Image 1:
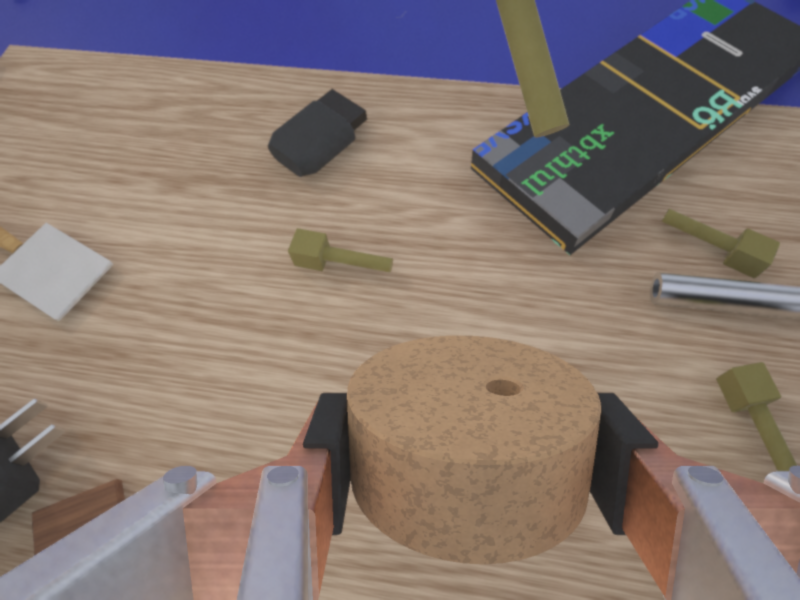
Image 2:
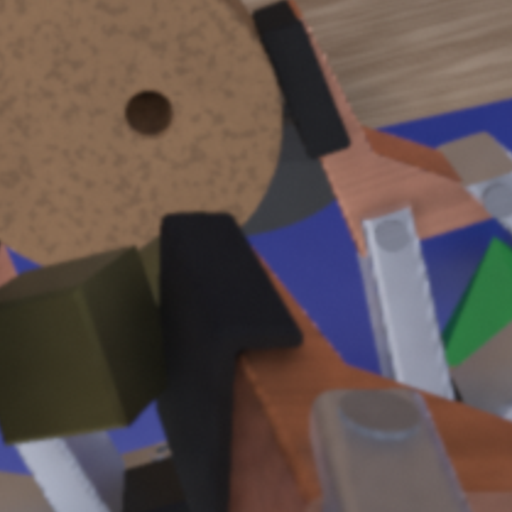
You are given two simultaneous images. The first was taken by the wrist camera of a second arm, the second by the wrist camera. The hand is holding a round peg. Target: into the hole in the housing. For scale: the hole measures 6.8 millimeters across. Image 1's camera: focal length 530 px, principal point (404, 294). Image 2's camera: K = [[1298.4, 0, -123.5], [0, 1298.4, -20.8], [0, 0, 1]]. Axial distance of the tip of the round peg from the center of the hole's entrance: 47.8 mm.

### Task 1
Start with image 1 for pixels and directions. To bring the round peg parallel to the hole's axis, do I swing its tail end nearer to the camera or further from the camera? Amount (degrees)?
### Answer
Nearer, 11°
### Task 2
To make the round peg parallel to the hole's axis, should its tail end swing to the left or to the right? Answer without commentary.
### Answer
Right
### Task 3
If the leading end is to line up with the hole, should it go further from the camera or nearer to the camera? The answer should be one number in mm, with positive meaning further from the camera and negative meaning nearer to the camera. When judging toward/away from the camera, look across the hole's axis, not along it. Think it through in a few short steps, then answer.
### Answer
Image 1: leading end at (551, 131), hole at (503, 385)
Image 2: leading end at (203, 238), hole at (149, 114)
Let g be the gap along the axis, d the offset away from image 1's camera, and s the offset to the right in image 1
s ≈ 5.0 mm
In image 1 it looks 42.9 mm out along the axis: 0.88 g + 0.48 d - 0.01 s = 42.9
In image 2 it looks 13.2 mm out along the axis: 0.33 g - 0.94 d - 0.08 s = 13.2
Solving: g = 47.6 mm, d = 2.2 mm
Answer: -2.2
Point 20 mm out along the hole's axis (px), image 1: (510, 289)
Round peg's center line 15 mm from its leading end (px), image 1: (527, 43)
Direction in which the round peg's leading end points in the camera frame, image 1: [0.29, 0.95, 0.07]
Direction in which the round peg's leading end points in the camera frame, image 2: [0.53, -0.09, 0.84]
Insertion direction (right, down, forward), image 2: [0.18, -0.23, 0.96]
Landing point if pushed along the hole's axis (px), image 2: (182, 94)
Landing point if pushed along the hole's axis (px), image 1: (529, 382)
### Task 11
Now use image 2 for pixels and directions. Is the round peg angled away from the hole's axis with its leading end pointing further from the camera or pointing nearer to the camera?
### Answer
Further
